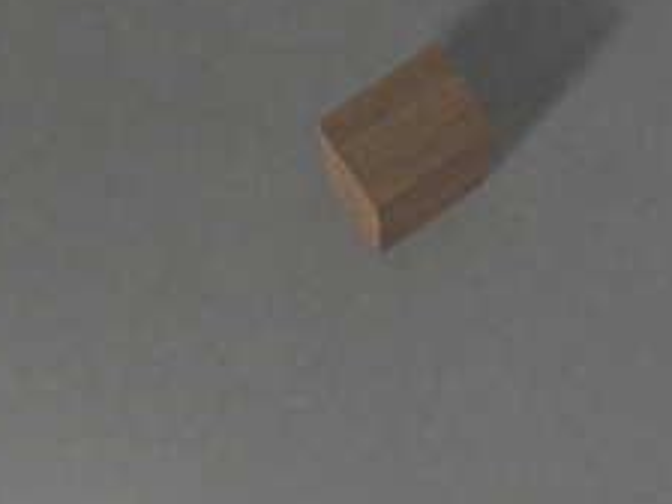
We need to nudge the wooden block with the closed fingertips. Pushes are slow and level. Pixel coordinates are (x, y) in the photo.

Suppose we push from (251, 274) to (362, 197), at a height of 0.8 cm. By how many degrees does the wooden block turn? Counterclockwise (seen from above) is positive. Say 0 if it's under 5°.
0
